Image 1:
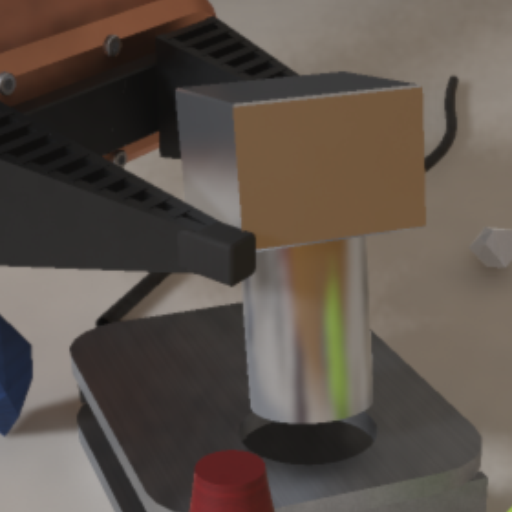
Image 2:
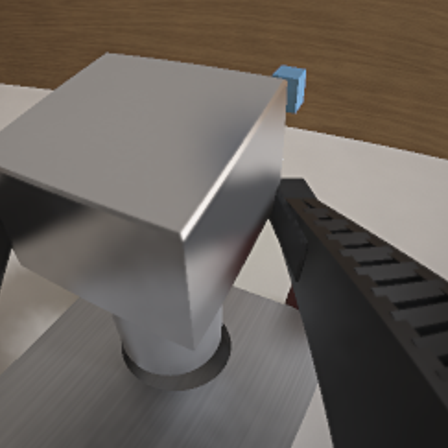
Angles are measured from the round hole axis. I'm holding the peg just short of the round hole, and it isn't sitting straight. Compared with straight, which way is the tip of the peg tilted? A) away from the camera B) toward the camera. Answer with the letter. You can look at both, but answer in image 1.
B
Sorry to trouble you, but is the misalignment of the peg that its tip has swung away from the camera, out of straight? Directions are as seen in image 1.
No
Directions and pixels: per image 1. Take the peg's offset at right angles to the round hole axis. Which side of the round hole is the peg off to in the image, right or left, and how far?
Right, 0.9 mm
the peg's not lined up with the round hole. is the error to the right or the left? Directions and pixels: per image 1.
to the right
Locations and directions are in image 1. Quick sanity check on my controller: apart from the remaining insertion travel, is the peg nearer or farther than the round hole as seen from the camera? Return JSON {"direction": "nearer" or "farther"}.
{"direction": "farther"}
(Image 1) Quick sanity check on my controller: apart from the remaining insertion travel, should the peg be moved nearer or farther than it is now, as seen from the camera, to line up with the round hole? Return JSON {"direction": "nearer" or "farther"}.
{"direction": "nearer"}
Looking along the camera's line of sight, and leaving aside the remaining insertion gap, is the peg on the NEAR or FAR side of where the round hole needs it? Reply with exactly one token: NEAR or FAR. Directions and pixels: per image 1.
FAR
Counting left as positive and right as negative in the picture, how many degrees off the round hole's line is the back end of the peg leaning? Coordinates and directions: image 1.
2.9°
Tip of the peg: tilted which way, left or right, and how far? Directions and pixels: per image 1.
2.9° to the right
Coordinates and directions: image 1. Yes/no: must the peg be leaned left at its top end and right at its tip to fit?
no
